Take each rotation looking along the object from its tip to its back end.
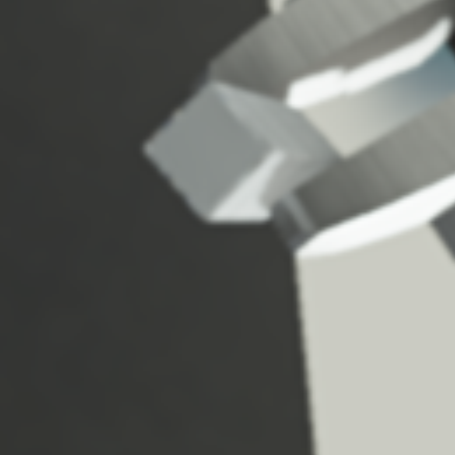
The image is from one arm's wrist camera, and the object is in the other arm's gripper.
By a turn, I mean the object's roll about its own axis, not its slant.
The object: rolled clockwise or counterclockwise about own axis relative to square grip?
Counterclockwise
